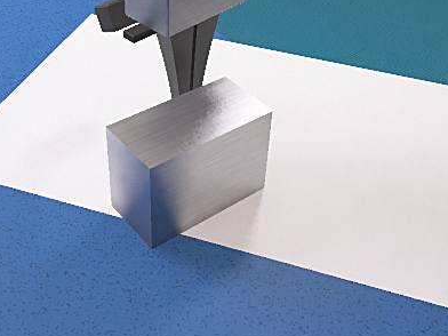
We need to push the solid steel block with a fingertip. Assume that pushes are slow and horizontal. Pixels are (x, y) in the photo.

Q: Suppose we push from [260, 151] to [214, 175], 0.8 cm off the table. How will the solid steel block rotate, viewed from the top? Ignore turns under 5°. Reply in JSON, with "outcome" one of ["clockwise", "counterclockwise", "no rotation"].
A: {"outcome": "no rotation"}

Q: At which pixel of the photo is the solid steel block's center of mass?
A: [190, 159]

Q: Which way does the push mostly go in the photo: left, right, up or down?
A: left
